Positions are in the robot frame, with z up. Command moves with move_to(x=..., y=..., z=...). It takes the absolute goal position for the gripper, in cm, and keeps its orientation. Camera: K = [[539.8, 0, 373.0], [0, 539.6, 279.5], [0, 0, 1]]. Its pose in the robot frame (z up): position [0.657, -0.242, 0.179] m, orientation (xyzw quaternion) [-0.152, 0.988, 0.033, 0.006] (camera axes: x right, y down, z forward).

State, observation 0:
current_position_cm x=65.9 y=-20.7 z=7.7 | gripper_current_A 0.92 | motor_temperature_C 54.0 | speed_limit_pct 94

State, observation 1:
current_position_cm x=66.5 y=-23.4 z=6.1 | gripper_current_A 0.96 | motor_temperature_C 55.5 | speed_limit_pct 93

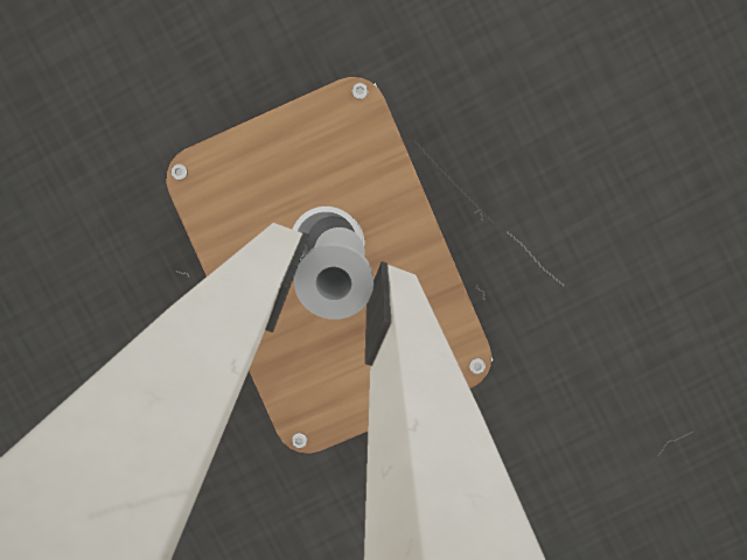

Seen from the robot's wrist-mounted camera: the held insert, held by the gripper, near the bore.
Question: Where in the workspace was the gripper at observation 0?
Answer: x=65.9 y=-20.7 z=7.7
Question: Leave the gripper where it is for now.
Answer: move_to(x=66.5, y=-23.4, z=6.1)
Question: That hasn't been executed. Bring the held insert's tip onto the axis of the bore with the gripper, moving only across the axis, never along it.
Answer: move_to(x=66.9, y=-23.5, z=6.1)
